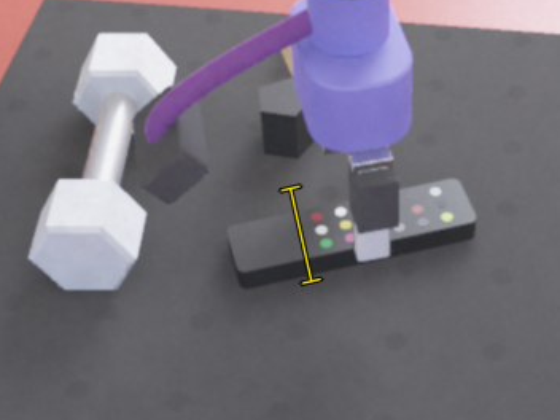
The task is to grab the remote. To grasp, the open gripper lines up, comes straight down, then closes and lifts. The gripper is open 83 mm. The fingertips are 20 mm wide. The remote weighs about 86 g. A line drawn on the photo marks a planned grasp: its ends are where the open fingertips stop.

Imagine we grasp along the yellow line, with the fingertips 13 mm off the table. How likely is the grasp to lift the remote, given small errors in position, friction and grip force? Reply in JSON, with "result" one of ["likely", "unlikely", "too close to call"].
{"result": "likely"}
